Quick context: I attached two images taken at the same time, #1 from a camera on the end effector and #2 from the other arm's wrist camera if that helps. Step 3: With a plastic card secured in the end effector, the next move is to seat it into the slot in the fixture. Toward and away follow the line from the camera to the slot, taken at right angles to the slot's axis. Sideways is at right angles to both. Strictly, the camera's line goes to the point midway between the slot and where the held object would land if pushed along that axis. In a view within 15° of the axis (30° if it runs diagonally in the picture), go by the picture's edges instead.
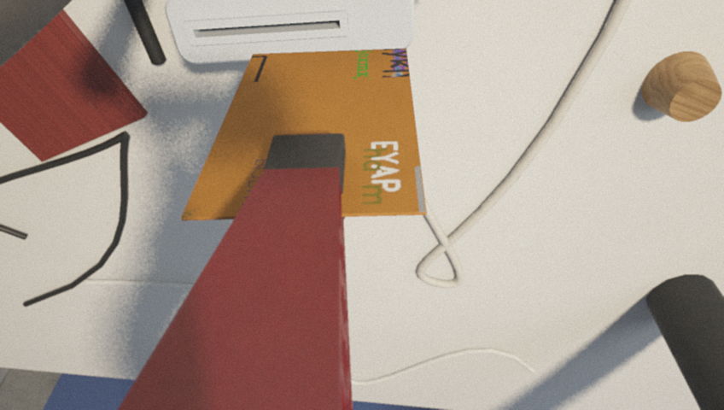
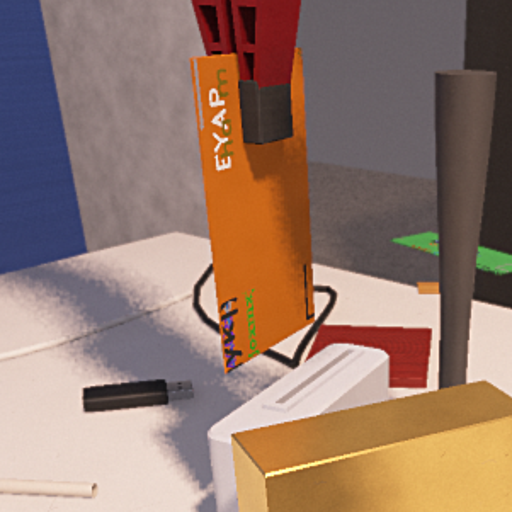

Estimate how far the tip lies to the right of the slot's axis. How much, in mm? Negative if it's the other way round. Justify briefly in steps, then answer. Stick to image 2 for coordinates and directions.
Tip at [273, 345], slot at [317, 374]
Gap along the axis ≈ 19.3 mm
Pushed straight in, it lands at [277, 398]
Its miss has a component of 41.7 px left
Scale that way ≈ 2.81 px/mm
Offset = 41.7 / 2.81 = 14.8 mm
Answer: -14.8
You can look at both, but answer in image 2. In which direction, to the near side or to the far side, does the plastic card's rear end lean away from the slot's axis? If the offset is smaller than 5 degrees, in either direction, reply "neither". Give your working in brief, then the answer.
If it were straight, the plastic card would be seen about 70° from end-on
It's seen about 70° from end-on
Its rear end leans 70 - 70 = 0°
Answer: neither
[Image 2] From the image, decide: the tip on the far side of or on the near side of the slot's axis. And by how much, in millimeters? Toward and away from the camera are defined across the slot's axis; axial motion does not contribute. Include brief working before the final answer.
Image 2: tip at [273, 345], slot at [317, 374]
Image 1: tip at [329, 51], slot at [266, 29]
Let g be the gap along the axis, d the offset away from image 2's camera, and s the offset to the right in image 2
s ≈ -14.8 mm
In image 2 it looks 9.9 mm out along the axis: 0.92 g + 0.38 d + 0.01 s = 9.9
In image 1 it looks -2.9 mm out along the axis: 0.41 g + 0.82 d - 0.4 s = -2.9
Solving: g = 19.4 mm, d = -20.4 mm
Answer: Near side, 20.4 mm
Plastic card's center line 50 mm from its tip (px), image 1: [316, 128]
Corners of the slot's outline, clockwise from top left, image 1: [192, 29], [339, 19], [340, 28], [195, 37]
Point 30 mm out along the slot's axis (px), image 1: [251, 63]
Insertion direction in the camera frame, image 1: [0.02, -0.65, 0.76]
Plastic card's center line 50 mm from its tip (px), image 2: [261, 188]
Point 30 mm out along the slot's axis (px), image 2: [313, 294]
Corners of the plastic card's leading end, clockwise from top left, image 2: [227, 371], [310, 322], [313, 323], [229, 372]
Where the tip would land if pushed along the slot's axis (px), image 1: [332, 30]
